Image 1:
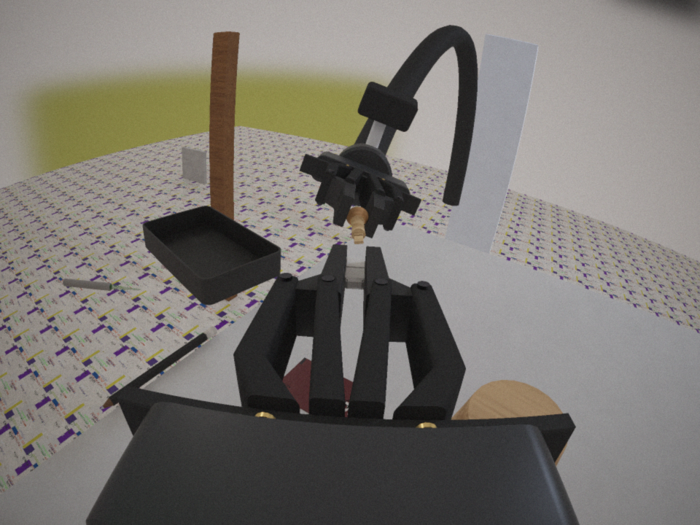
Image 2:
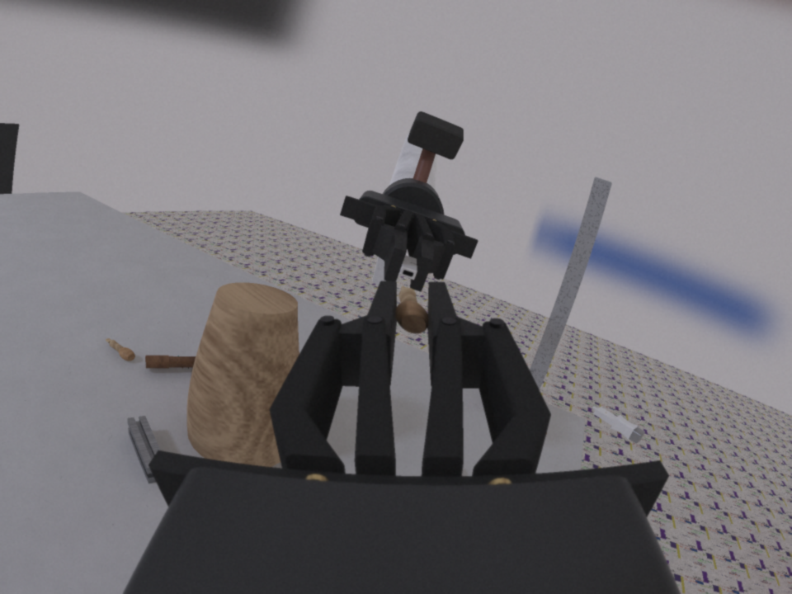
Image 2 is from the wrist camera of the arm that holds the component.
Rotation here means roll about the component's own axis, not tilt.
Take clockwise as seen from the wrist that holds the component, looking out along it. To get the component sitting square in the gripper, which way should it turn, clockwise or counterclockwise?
counterclockwise
